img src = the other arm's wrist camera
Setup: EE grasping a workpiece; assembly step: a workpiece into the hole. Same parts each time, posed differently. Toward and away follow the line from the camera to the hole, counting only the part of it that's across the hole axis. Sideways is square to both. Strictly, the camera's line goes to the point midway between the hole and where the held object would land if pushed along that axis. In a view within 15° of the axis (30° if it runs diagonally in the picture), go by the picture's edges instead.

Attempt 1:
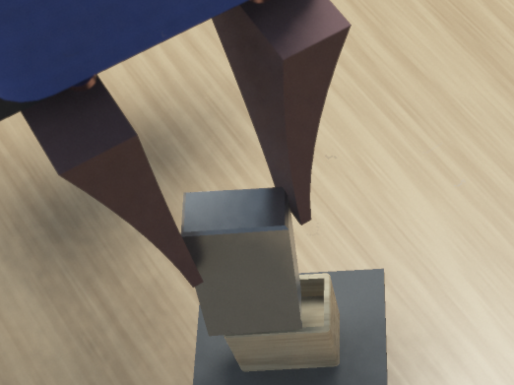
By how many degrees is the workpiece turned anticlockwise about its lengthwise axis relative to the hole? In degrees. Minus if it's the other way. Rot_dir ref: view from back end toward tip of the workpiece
4
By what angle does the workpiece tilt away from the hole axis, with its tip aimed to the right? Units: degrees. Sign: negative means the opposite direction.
-7
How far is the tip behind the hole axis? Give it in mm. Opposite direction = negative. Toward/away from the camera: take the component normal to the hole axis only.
-1.1
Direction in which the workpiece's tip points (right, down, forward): [-0.05, 0.62, 0.78]

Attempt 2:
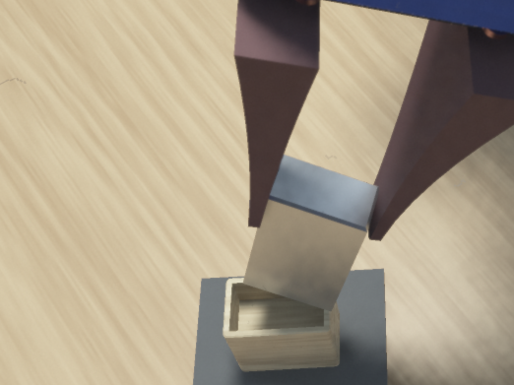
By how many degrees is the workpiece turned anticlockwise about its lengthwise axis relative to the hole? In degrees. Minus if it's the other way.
-15
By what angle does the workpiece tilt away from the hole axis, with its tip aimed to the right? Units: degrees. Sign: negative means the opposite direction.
-17
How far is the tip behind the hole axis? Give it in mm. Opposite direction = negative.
2.6
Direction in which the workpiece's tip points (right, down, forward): [-0.31, 0.49, 0.81]

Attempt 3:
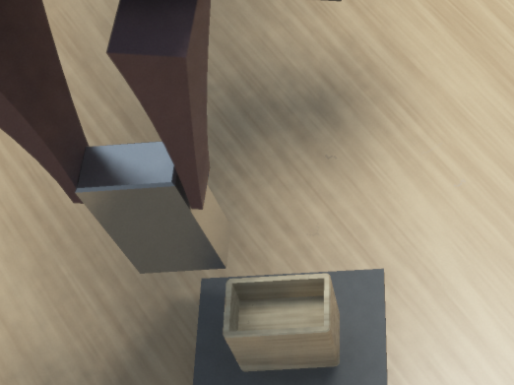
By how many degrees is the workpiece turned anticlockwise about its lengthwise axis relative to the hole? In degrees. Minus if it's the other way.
-2
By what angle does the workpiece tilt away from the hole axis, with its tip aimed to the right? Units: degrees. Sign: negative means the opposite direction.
4
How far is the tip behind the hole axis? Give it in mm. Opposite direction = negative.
27.5
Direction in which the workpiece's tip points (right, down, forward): [0.08, 0.49, 0.87]

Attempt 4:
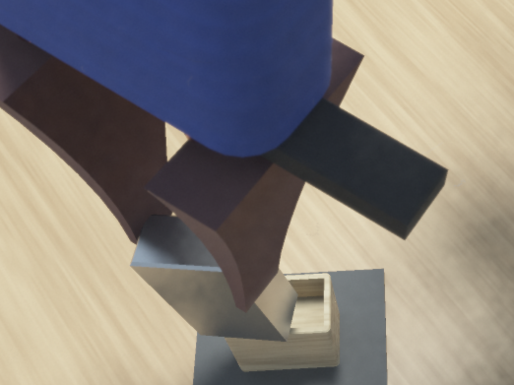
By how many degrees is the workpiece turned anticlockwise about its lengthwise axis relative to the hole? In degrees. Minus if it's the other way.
-12
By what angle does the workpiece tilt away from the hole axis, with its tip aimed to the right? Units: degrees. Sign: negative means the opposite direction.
8
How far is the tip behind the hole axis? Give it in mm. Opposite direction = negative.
-2.2
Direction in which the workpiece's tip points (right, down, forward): [0.15, 0.46, 0.88]

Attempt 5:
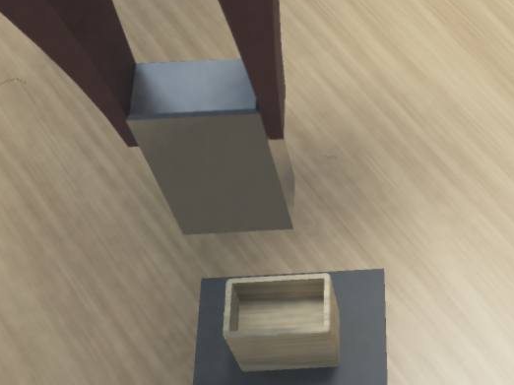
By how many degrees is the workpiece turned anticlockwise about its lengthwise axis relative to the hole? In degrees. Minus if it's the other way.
0
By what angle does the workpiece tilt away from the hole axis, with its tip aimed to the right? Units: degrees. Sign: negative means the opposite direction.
0
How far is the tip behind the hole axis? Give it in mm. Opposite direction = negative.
0.0
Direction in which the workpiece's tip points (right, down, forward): [0.00, 0.49, 0.87]

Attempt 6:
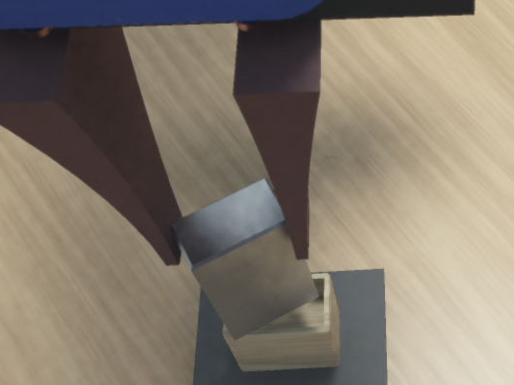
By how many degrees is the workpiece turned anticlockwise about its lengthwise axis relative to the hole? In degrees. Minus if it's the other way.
27
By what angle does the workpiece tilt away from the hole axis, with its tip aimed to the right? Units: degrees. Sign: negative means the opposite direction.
2
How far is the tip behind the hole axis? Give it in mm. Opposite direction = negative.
-1.8
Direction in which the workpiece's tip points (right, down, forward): [0.02, 0.45, 0.89]

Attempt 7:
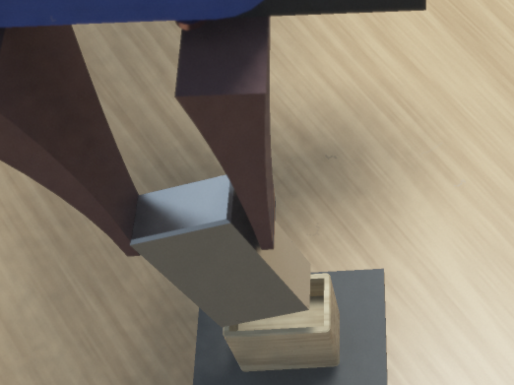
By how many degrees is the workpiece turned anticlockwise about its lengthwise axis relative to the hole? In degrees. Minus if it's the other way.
0
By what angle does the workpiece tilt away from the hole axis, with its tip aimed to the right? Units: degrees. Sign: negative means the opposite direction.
14
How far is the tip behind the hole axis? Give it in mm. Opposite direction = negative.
-4.4
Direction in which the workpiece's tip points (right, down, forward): [0.28, 0.50, 0.82]

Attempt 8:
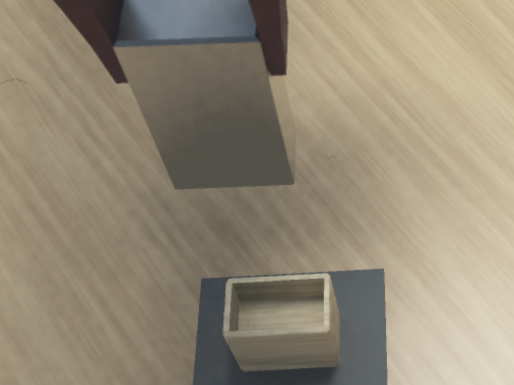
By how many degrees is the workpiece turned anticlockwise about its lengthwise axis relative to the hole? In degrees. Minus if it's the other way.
0
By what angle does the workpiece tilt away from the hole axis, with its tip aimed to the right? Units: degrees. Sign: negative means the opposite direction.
-1
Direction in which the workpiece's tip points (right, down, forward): [-0.01, 0.52, 0.86]
